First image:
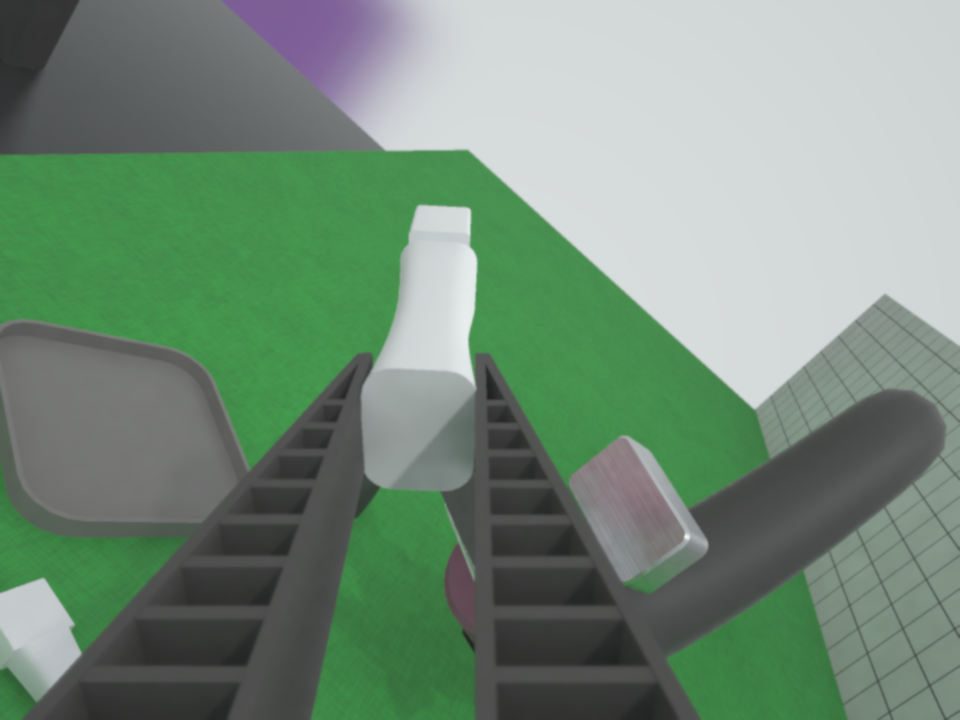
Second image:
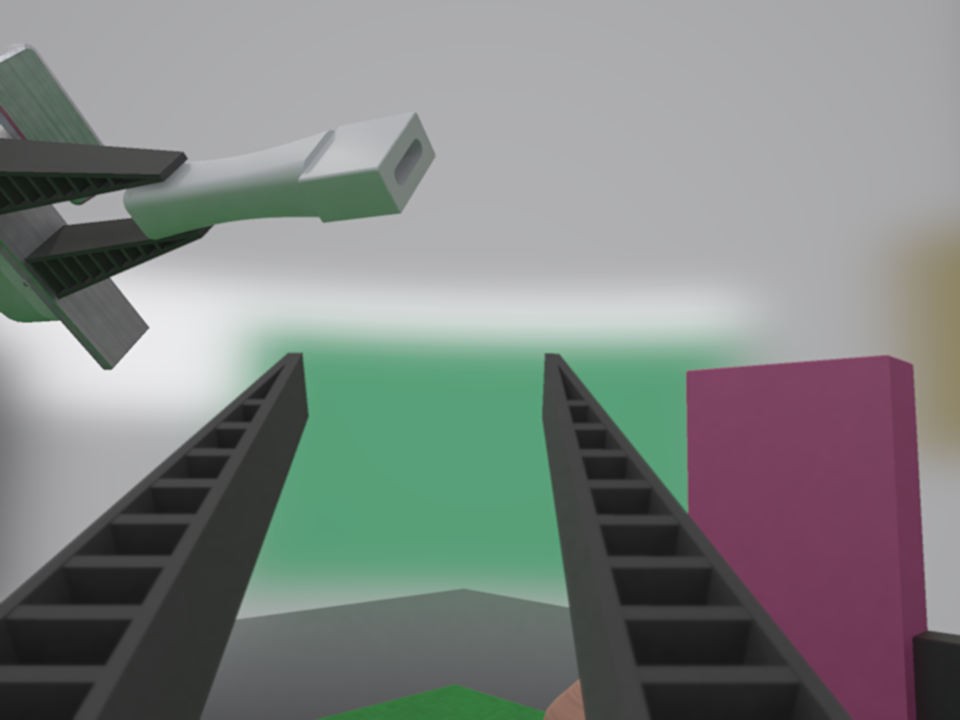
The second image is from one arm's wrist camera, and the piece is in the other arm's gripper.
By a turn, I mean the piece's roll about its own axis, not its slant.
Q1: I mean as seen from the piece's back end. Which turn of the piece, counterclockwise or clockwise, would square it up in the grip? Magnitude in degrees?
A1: Counterclockwise, 3 degrees

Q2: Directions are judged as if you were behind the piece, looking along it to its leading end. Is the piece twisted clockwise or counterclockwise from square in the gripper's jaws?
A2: Clockwise
